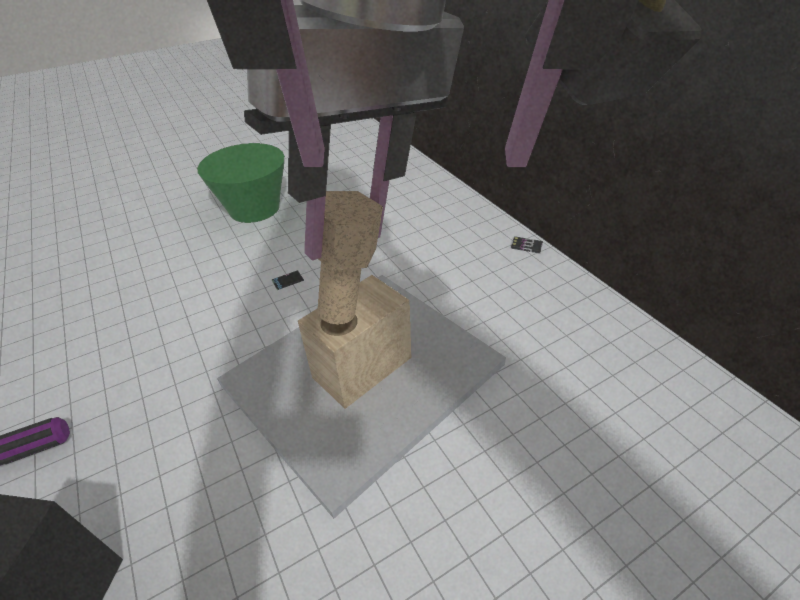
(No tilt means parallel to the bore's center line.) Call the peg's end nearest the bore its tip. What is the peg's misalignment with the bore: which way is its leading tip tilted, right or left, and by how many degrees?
Left, 12 degrees
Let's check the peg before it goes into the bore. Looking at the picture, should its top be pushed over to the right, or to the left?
Left
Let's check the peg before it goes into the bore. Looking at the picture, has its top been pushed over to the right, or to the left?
Right
